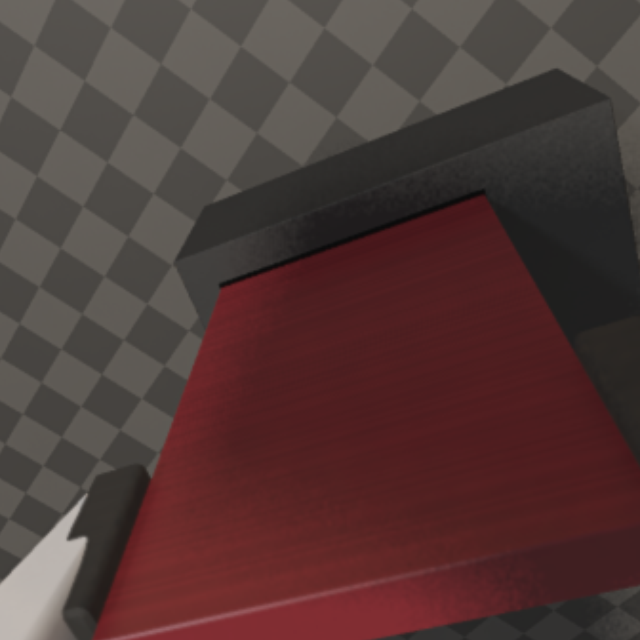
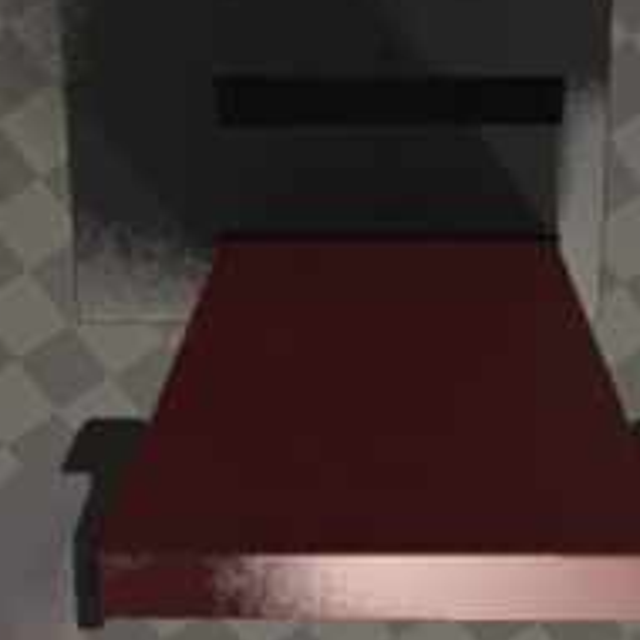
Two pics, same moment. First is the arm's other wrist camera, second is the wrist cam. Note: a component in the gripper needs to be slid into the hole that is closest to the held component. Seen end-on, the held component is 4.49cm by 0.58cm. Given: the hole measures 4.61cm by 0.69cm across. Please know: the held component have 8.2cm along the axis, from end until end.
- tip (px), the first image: [351, 259]
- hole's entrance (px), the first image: [350, 257]
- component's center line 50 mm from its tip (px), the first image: [354, 409]
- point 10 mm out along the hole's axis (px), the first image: [351, 278]
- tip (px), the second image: [388, 260]
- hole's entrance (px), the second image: [389, 257]
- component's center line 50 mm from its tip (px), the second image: [388, 415]
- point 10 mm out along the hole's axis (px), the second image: [389, 280]
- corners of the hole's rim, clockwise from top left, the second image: [219, 233], [560, 232], [559, 281], [220, 281]
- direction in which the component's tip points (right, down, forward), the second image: [0.01, -0.25, 0.97]
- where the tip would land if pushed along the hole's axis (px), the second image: [388, 257]
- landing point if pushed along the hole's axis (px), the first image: [351, 256]
